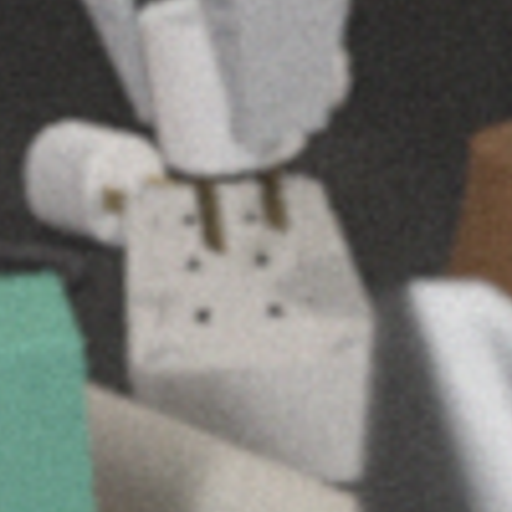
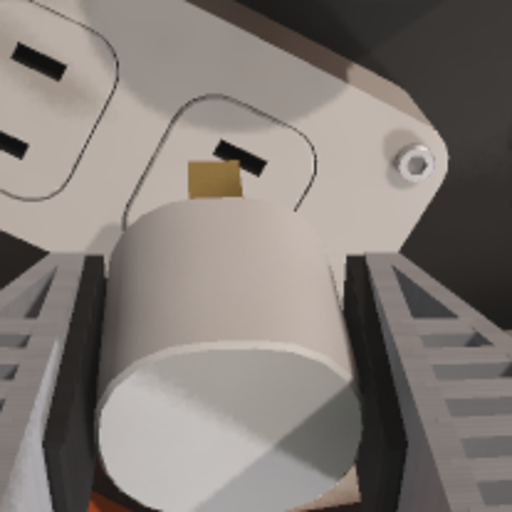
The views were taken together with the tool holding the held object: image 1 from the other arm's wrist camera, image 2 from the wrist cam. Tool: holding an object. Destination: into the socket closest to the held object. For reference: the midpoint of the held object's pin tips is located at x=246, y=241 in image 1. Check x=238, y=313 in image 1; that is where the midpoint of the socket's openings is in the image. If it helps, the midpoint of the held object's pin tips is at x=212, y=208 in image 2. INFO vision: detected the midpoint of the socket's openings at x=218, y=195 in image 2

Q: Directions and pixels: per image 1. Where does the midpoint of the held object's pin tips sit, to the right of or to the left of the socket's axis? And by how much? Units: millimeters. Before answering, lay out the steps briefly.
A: Tip at x=246, y=241, socket at x=238, y=313
Gap along the axis ≈ 12.0 mm
Pushed straight in, it lands at x=250, y=307
Its miss has a component of 12.5 px right
Scale that way ≈ 5.75 px/mm
Offset = 12.5 / 5.75 = 2.2 mm
Answer: 2.2 mm right
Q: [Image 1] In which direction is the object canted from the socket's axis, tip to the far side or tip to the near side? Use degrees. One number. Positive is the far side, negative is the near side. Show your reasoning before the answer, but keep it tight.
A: If it were straight, the object would be seen about 74° from end-on
It's seen about 70° from end-on
Its rear end leans 74 - 70 = 4° to the near side, so its tip points to the far side
Answer: 4
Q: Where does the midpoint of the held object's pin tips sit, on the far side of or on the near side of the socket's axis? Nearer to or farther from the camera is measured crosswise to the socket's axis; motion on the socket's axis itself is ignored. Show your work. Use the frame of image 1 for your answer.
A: Image 1: tip at x=246, y=241, socket at x=238, y=313
Image 2: tip at x=212, y=208, socket at x=218, y=195
Let g be the gap along the axis, d the offset away from image 1's camera, and s the offset to the right in image 1
s ≈ 2.2 mm
In image 1 it looks 12.3 mm out along the axis: 0.95 g + 0.31 d = 12.3
In image 2 it looks -0.9 mm across the axis (right is positive): -0.81 d + 0.58 s = -0.9
Solving: g = 12.1 mm, d = 2.7 mm
Answer: Far side
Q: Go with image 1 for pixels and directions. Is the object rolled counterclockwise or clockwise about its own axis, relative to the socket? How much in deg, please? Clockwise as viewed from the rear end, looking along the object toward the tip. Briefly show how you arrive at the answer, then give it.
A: Across its tip, its midline runs from x=212, y=253 to x=280, y=229
Matched to the socket, that would run from x=206, y=248 to x=287, y=235
So it's rolled about 28° counterclockwise
Answer: 28 degrees counterclockwise
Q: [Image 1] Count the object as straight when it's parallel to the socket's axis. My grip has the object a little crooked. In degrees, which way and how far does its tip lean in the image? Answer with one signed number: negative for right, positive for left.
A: -6°
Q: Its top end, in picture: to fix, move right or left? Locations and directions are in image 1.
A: right
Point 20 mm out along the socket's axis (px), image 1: x=231, y=202
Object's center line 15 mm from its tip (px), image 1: x=233, y=160
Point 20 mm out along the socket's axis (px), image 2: x=225, y=258
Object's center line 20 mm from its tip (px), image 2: x=219, y=299
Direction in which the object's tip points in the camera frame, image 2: [-0.05, -0.46, 0.89]
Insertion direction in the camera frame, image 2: [-0.04, -0.36, 0.93]
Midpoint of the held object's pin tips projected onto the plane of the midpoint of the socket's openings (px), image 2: x=210, y=174
